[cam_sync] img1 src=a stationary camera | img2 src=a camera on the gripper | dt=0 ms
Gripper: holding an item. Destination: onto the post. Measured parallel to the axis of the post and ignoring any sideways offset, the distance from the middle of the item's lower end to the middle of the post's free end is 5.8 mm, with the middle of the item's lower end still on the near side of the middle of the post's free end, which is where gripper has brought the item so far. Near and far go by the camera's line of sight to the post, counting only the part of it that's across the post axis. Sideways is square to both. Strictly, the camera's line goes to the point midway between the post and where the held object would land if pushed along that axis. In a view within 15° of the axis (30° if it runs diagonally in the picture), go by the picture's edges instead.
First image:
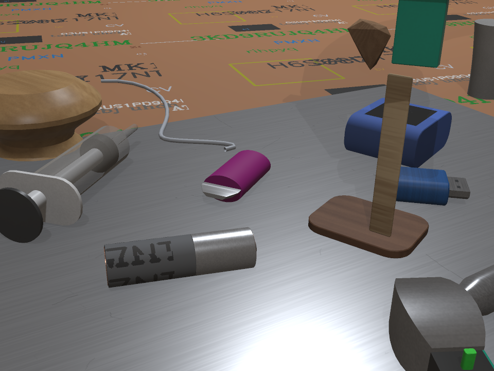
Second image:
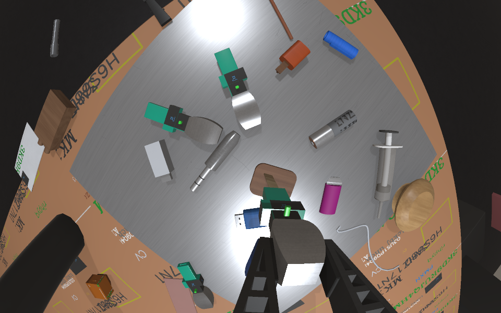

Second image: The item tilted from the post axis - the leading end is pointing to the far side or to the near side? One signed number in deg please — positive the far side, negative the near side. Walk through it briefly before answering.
Leading end at [273, 192]
50 mm back along its center line: [290, 239]
If it were straight, that would be at [289, 230]
The difference has a component of 7.7 px to the far side
At about 1.83 px/mm, that's 7.7 / 1.83 = 4.2 mm
Its rear end leans asin(4.2 / 50) = 5° that way, so its leading end points to the near side
So: -5

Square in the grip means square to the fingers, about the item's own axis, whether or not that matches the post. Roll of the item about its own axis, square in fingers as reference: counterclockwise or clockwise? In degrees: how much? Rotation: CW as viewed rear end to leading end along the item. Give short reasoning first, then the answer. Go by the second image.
Across its leading end, its midline runs from [262, 191] to [284, 193]
Square in the fingers, that would run from [262, 191] to [284, 193]
So it's rolled about 0°
So: 0°

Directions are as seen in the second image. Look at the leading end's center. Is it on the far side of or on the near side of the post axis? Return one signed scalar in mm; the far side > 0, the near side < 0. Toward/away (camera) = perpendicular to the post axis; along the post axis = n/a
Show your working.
The second image: leading end at [273, 192], post at [278, 198]
The first image: leading end at [415, 64], post at [400, 75]
Let g be the gap along the axis, d the offset away from the second image's camera, and s the offset to the right in the second image
s ≈ -1.4 mm
In the second image it looks -5.1 mm out along the axis: 0.41 g + 0.91 d + 0.01 s = -5.1
In the first image it looks 3.8 mm out along the axis: 0.97 g + 0.24 d - 0.09 s = 3.8
Solving: g = 5.8 mm, d = -8.2 mm
So: -8.2

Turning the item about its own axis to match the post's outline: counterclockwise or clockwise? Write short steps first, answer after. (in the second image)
Across its leading end, its midline runs from [262, 191] to [284, 193]
Matched to the post, that would run from [263, 189] to [283, 194]
So it's rolled about 11° counterclockwise
So: Clockwise

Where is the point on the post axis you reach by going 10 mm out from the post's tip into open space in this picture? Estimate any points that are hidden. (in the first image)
[404, 45]

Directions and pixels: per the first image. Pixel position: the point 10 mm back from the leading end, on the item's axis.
[419, 32]

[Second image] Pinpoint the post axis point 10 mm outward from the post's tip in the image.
[281, 204]

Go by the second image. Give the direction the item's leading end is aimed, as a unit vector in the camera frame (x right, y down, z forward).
[-0.05, -0.27, 0.96]

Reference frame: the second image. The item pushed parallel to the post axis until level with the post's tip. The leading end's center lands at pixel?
[272, 189]

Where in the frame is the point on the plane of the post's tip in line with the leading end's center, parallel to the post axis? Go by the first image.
[413, 82]

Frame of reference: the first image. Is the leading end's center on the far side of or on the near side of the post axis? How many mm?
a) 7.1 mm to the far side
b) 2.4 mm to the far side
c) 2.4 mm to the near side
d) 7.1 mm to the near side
d

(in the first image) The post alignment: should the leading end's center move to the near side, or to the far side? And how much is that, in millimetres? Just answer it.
7.1 mm to the far side
